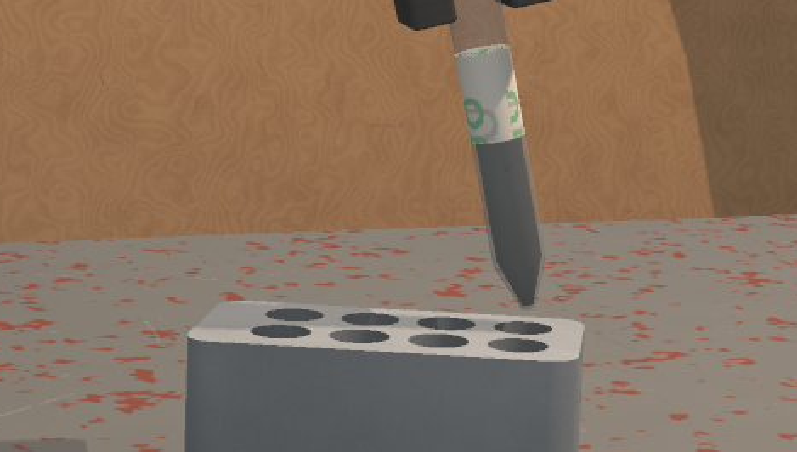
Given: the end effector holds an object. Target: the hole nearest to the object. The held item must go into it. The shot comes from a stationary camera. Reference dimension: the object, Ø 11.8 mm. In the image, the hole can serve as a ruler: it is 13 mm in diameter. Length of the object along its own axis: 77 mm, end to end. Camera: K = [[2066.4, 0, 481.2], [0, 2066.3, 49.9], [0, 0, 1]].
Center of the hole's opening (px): [523, 327]
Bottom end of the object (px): [528, 308]
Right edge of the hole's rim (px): [552, 329]
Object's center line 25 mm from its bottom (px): [508, 198]
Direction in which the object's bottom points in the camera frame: [0.17, 0.97, 0.14]
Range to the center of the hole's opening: 45.8 cm
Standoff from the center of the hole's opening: 4.4 mm
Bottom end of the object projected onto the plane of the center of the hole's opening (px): [527, 327]
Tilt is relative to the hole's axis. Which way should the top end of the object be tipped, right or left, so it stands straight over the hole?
It should be tipped right.
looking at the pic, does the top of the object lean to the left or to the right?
left
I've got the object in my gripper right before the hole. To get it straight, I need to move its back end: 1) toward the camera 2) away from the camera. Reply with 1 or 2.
2
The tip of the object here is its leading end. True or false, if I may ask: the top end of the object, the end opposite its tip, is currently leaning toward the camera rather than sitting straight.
True
